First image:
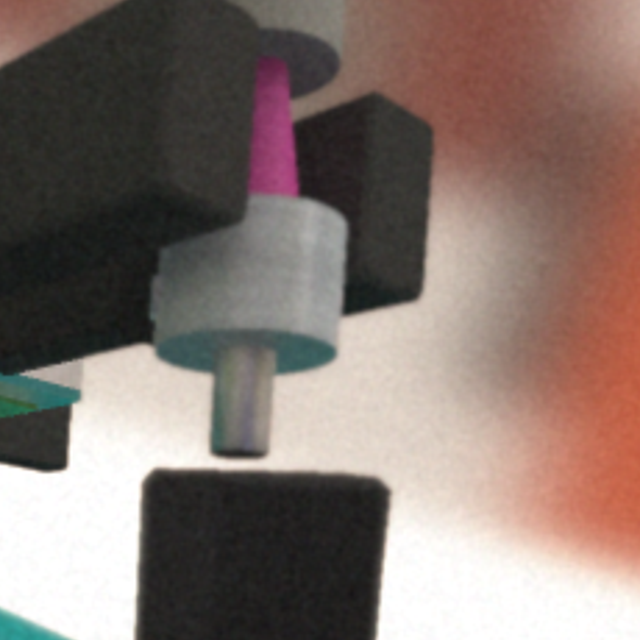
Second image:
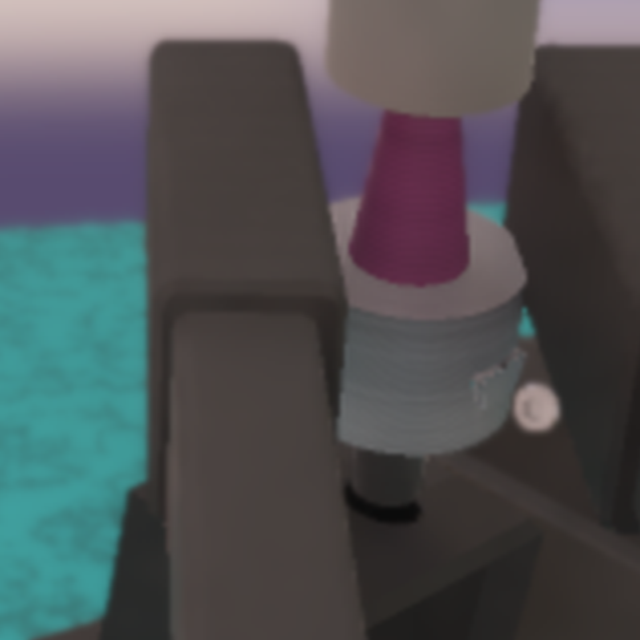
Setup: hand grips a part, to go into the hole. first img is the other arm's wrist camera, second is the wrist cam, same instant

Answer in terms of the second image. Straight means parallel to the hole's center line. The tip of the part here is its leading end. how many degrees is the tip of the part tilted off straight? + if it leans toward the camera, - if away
-9.0°
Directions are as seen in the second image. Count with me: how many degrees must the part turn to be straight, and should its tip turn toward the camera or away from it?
9.0 degrees, toward the camera.
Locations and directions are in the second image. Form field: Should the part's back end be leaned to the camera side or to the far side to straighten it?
The back end should be leaned 9.0° to the far side.
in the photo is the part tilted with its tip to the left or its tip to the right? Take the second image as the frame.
right
